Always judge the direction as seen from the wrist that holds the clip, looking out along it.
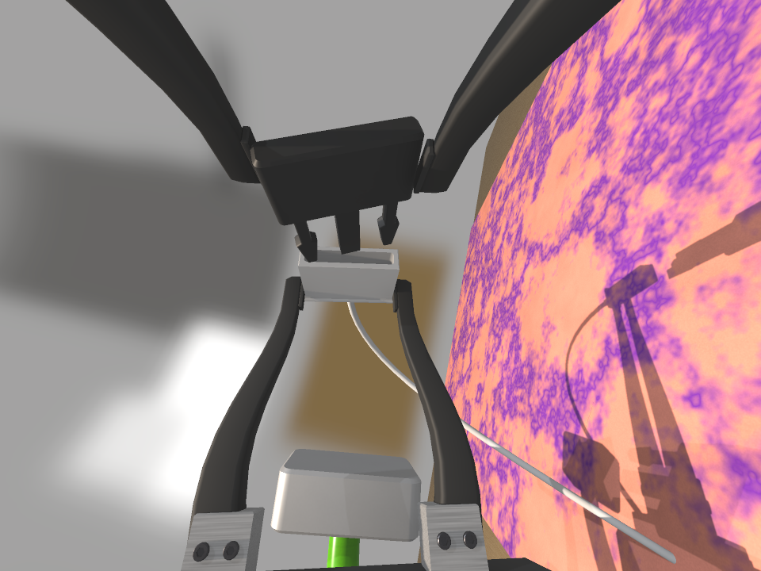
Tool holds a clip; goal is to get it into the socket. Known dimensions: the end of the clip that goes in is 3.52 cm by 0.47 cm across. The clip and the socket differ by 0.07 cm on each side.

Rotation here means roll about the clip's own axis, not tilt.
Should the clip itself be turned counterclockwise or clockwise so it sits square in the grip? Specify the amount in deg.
15.5° clockwise
